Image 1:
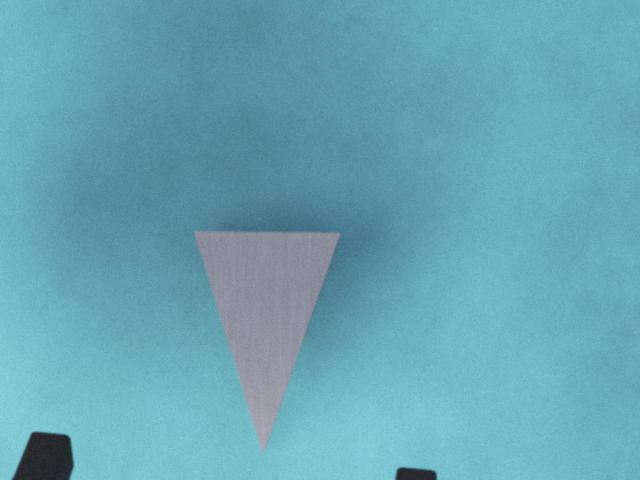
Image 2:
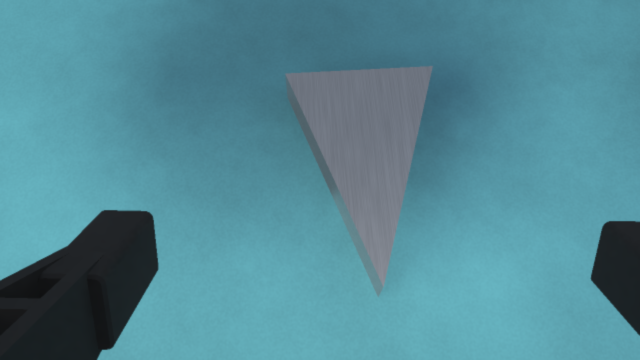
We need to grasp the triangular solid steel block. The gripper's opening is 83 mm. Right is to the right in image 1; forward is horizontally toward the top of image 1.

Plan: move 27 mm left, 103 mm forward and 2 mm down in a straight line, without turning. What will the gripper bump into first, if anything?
Nothing
